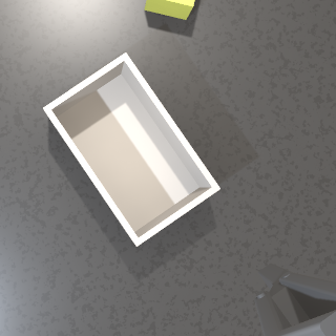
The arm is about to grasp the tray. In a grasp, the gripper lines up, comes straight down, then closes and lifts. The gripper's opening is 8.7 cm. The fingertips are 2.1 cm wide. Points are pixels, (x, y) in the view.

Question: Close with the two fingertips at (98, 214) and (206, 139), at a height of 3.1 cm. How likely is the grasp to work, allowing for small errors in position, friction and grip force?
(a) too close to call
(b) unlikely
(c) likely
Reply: c
